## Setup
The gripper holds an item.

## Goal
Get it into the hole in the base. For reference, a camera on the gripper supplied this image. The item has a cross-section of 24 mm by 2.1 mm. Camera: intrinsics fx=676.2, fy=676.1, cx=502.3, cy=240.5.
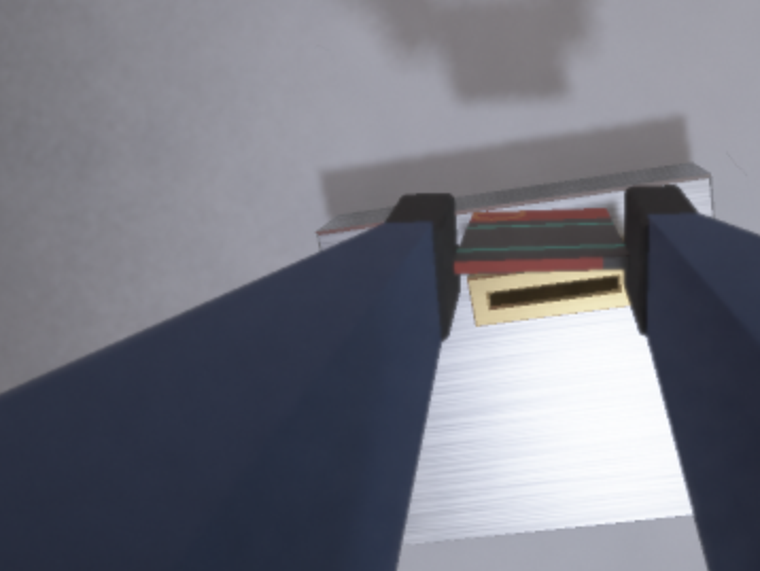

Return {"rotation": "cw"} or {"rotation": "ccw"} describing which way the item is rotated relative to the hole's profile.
{"rotation": "cw"}
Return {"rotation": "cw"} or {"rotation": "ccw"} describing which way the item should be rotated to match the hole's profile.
{"rotation": "ccw"}
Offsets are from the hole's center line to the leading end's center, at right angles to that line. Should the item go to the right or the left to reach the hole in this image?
The right
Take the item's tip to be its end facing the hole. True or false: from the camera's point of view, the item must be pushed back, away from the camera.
True
